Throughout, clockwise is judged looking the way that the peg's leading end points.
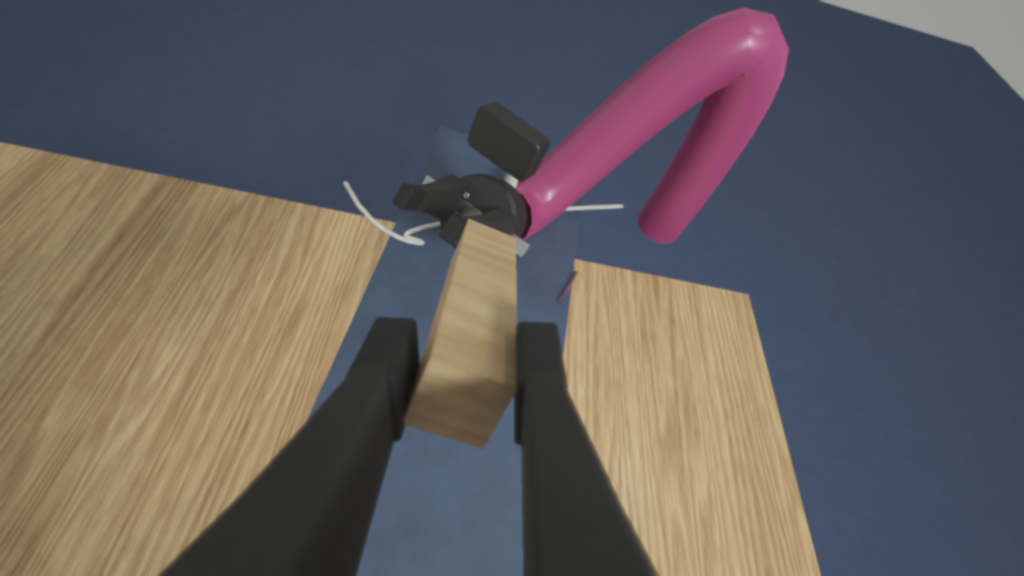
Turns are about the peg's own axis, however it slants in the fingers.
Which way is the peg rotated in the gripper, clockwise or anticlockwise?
Clockwise
